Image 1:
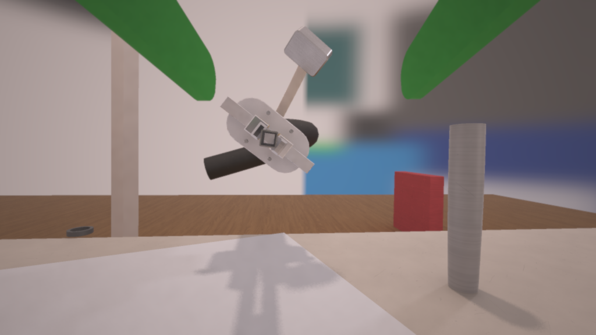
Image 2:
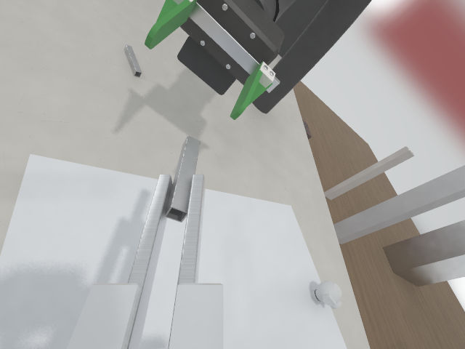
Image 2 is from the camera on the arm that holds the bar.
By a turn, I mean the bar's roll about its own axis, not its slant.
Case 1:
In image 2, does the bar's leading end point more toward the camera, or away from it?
Away
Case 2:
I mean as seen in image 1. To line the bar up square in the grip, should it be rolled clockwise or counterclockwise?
Clockwise
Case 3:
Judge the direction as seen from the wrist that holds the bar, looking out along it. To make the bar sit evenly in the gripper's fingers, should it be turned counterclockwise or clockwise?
Counterclockwise
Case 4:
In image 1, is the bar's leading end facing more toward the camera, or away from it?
Toward
